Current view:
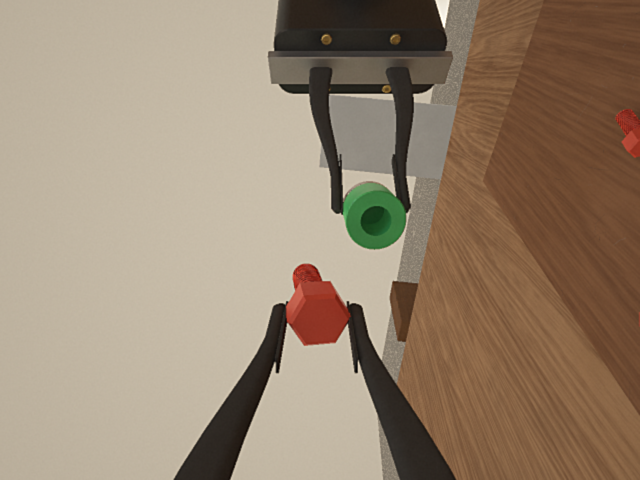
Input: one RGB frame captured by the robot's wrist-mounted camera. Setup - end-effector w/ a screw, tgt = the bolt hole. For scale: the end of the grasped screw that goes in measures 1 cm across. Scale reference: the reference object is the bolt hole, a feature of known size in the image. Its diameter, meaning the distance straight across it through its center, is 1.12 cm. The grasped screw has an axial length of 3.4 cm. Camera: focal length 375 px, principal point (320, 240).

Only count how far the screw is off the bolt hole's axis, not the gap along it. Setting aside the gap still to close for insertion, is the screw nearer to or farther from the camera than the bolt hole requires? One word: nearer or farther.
farther
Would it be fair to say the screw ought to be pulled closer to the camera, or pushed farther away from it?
pulled
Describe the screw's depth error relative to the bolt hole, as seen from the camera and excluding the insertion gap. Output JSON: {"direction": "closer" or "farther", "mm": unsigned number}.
{"direction": "farther", "mm": 14}
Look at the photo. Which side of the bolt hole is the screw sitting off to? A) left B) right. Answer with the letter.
A
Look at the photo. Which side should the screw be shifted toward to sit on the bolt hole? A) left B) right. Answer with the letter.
B
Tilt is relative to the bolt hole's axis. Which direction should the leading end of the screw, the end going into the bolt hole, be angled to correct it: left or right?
right
